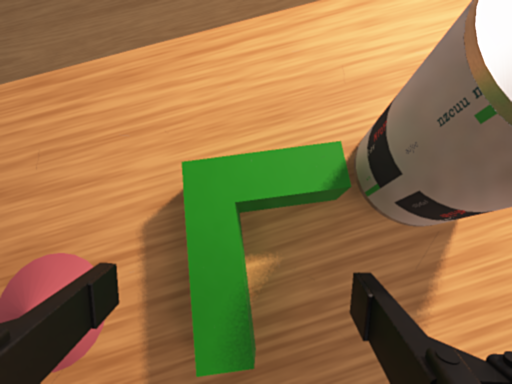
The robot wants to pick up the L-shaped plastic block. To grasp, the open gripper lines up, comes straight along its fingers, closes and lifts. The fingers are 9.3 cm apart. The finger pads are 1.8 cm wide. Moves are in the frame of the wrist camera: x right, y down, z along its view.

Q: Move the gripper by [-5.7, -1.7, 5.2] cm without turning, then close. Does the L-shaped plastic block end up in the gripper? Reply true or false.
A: false

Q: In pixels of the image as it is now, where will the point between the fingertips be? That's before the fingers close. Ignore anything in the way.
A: [141, 229]

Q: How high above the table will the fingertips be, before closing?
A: 1.4 cm
